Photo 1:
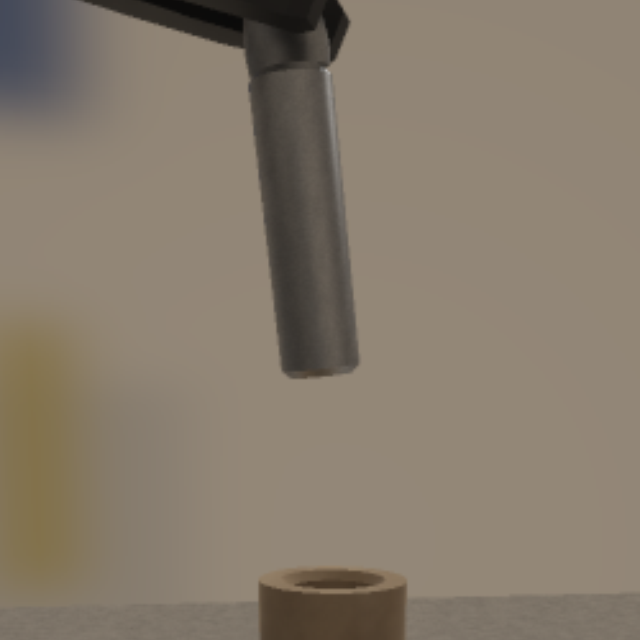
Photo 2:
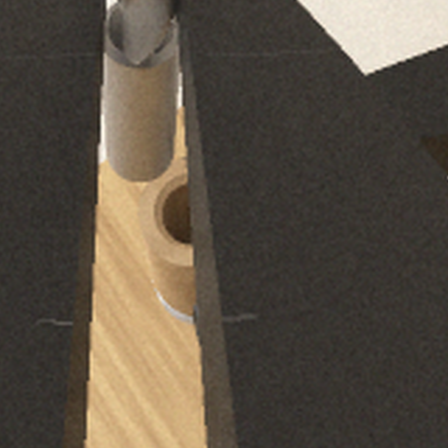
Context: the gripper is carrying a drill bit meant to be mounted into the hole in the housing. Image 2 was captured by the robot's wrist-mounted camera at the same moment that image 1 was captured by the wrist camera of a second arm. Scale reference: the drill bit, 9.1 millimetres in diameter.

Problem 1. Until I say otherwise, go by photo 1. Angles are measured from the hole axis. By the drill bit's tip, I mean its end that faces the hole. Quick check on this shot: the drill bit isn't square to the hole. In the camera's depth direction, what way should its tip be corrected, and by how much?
Toward the camera, 6°
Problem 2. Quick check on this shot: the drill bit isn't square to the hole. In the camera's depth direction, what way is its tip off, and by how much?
Away from the camera, 6°
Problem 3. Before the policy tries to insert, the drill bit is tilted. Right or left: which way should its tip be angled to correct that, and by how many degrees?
Left, 6 degrees
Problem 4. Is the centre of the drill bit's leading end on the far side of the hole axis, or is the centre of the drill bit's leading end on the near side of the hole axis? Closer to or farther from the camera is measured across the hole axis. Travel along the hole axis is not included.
Far side
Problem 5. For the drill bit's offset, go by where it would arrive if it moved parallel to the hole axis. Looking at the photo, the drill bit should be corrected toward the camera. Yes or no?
Yes
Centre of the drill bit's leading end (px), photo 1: (321, 375)
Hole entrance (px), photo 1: (333, 578)
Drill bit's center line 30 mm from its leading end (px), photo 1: (291, 94)
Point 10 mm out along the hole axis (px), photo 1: (333, 490)
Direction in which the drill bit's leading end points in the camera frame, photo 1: [0.10, 0.97, 0.24]
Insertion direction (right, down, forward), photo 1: [-0.01, 0.99, 0.14]
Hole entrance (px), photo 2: (192, 209)
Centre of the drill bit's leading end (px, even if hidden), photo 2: (140, 151)
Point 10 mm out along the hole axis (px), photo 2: (187, 177)
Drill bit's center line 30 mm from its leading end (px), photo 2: (140, 36)
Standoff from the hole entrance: 22.9 mm
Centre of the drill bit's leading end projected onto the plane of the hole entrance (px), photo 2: (158, 228)
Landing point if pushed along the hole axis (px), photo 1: (320, 569)
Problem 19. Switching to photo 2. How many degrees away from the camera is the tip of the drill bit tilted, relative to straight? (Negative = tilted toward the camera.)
6°
